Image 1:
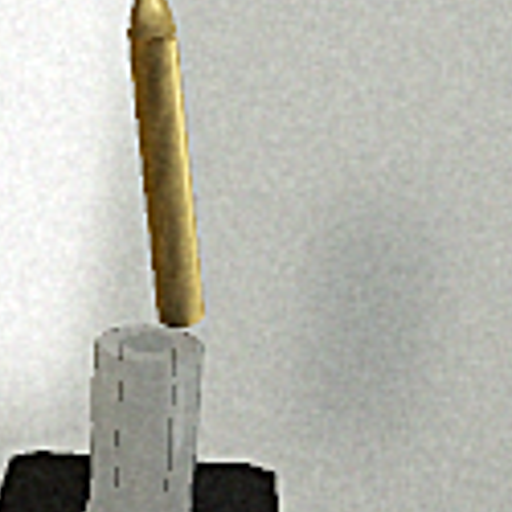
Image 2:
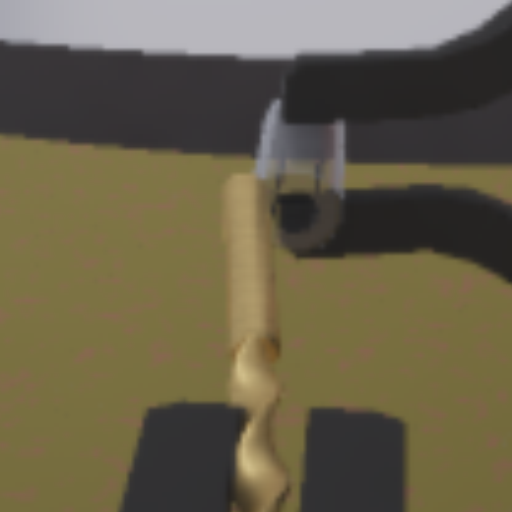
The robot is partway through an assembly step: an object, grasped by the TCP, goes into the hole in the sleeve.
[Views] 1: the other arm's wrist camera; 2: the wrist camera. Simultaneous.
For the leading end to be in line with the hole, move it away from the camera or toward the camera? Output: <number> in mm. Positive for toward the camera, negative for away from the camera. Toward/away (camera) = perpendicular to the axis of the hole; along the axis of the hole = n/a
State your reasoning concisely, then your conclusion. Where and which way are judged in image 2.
Image 2: leading end at x=245, y=188, hole at x=295, y=212
Image 1: leading end at x=181, y=319, hole at x=149, y=342
Let g be the gap along the axis, d the offset away from image 2's camera, and s the offset to the right in image 2
s ≈ -5.6 mm
In image 2 it looks -2.0 mm out along the axis: 0.41 g + 0.91 d + 0.04 s = -2.0
In image 1 it looks 2.3 mm out along the axis: 0.92 g + 0.06 d - 0.38 s = 2.3
Solving: g = 0.3 mm, d = -2.1 mm
Answer: -2.1

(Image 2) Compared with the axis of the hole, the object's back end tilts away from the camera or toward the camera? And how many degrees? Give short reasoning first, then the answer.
Leading end at x=245, y=188
30 mm back along its center line: x=255, y=360
If it were straight, that would be at x=216, y=322
The difference has a component of 34.0 px away from the camera
At about 9.72 px/mm, that's 34.0 / 9.72 = 3.5 mm
Its back end leans asin(3.5 / 30) = 7° that way, so its leading end points toward the camera
Answer: 7° away

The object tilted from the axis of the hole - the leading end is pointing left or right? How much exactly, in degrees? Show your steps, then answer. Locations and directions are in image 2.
Leading end at x=245, y=188
30 mm back along its center line: x=255, y=360
If it were straight, that would be at x=216, y=322
The difference has a component of 44.0 px right
At about 11.79 px/mm, that's 44.0 / 11.79 = 3.7 mm
Its back end leans asin(3.7 / 30) = 7° that way, so its leading end points left
Answer: 7° left

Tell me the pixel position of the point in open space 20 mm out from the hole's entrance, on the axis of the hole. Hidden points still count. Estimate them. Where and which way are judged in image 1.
x=158, y=137

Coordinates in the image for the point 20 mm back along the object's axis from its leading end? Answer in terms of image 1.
x=162, y=129

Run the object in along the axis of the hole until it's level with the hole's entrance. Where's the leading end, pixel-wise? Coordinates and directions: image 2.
x=245, y=187

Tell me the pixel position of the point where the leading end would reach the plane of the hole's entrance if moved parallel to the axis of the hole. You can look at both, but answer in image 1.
x=181, y=323
